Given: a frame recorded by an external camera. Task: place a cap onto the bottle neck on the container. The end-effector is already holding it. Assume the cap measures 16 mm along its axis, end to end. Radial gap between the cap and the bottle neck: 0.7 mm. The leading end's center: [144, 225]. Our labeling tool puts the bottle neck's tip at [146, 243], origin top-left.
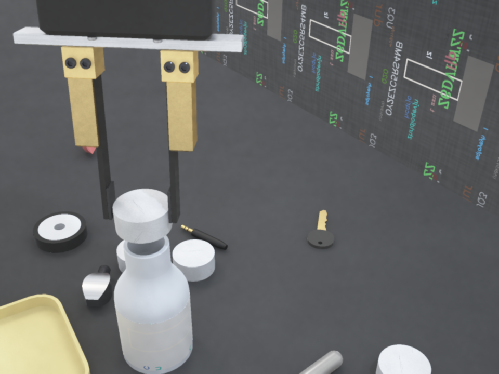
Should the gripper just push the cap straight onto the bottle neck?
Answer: Yes. It's lined up and straight, so push it straight on.
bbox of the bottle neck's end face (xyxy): [124, 229, 168, 257]
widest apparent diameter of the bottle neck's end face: 44 px
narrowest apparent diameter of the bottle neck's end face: 28 px
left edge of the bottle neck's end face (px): [123, 245]
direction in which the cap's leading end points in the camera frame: [-0.01, 0.82, 0.57]
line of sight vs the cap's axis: 52 deg
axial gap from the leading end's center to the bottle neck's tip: 13.8 mm
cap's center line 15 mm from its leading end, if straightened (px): [141, 206]
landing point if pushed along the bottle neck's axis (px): [146, 243]
